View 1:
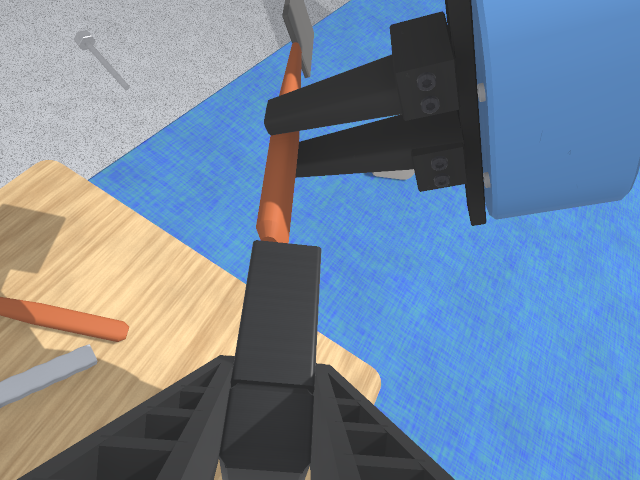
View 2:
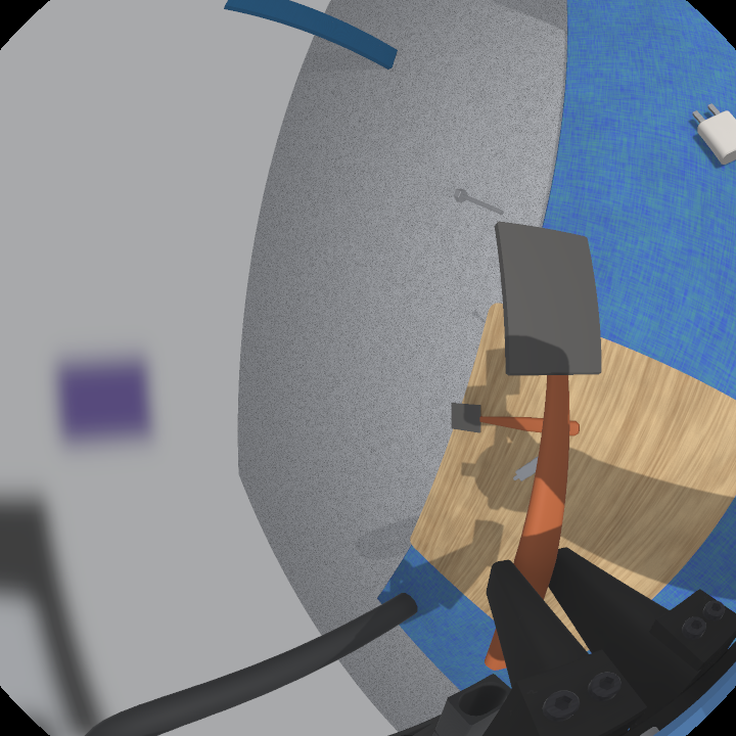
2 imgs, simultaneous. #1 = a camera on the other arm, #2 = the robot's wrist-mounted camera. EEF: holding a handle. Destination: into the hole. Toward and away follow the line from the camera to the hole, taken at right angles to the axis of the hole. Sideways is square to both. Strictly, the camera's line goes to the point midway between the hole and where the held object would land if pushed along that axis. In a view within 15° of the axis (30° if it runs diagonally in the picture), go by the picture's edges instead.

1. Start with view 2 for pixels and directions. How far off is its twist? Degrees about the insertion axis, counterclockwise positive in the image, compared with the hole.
-23

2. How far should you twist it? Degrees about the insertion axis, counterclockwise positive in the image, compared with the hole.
+23

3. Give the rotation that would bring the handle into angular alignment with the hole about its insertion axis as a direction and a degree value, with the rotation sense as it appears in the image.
anticlockwise 23 deg

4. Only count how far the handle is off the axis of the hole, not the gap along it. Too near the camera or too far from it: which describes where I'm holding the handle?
Too far from it.
